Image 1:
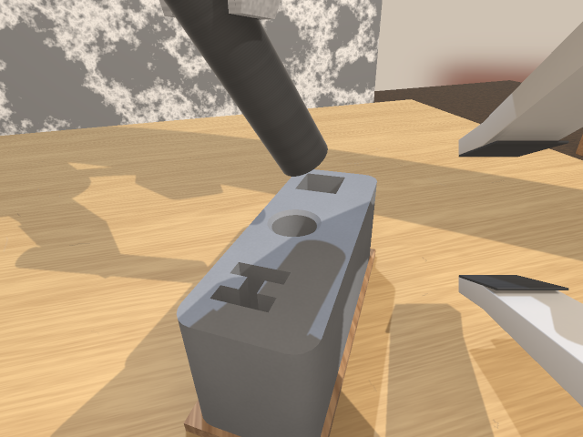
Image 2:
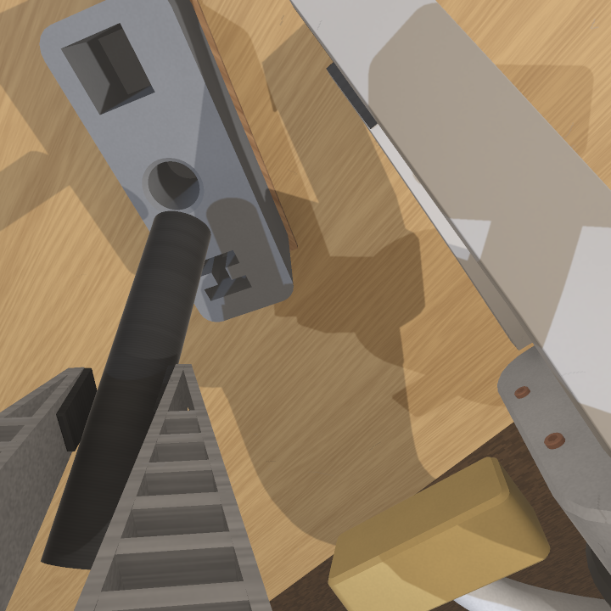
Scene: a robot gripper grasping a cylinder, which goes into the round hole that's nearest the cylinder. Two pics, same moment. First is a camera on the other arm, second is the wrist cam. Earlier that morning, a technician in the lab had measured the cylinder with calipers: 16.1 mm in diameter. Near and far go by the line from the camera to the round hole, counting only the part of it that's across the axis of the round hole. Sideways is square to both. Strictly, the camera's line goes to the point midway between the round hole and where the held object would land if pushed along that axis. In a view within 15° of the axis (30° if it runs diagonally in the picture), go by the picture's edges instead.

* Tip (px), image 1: x=304, y=157
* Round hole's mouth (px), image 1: x=294, y=222
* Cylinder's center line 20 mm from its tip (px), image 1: x=272, y=105
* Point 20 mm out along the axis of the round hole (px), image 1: x=292, y=171
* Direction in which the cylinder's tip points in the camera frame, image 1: [0.46, 0.61, 0.64]
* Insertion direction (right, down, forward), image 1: [0.03, 0.87, 0.50]
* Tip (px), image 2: x=182, y=229
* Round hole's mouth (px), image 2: x=173, y=188
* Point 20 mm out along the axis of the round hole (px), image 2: x=161, y=212
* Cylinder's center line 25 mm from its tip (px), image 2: x=159, y=307
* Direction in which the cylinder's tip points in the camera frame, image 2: [0.11, -0.89, 0.45]
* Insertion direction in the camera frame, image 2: [-0.08, -0.56, 0.82]
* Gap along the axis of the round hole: 26.9 mm
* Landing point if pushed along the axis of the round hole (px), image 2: x=194, y=194
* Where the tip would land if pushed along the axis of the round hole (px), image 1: x=304, y=230
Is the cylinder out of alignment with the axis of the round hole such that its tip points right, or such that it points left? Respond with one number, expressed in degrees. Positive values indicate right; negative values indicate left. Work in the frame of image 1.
26.0
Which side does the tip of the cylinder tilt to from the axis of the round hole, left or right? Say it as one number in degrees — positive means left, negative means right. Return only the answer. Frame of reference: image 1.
-26.0
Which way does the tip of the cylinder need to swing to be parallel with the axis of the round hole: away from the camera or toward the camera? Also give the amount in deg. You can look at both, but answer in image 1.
17.0° toward
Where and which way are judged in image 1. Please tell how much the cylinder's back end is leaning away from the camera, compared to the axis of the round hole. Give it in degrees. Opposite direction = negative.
-17.0
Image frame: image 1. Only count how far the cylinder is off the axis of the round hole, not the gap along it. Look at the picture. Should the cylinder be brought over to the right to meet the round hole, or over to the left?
left
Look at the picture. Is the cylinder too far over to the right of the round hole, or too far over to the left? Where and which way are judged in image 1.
right
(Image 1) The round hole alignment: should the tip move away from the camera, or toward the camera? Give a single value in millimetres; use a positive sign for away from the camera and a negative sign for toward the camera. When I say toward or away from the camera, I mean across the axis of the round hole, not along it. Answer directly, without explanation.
5.9
